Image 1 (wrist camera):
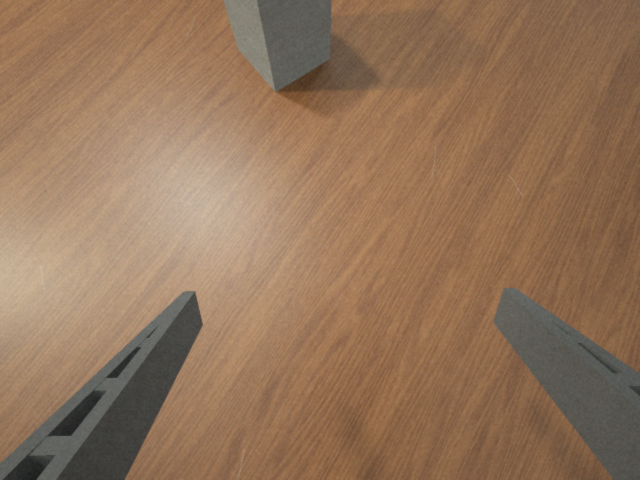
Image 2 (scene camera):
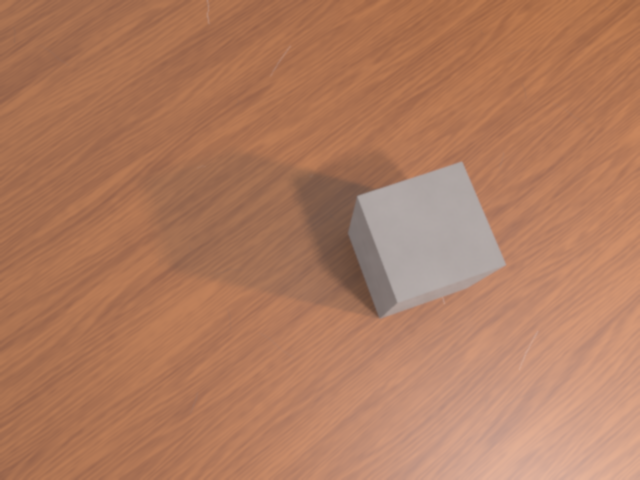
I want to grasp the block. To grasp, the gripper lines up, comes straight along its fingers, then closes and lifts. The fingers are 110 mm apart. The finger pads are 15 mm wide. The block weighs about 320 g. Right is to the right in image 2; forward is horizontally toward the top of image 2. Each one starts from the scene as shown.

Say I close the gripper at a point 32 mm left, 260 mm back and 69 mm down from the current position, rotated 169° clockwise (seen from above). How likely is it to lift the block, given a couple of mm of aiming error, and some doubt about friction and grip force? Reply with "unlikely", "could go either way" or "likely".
likely

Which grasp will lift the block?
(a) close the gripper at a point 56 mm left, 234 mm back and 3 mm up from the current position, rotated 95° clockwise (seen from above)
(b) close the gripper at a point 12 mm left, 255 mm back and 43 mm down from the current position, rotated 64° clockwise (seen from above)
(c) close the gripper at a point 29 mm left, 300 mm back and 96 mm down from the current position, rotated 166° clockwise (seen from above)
(b)

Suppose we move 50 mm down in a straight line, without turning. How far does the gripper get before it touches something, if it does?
All the way
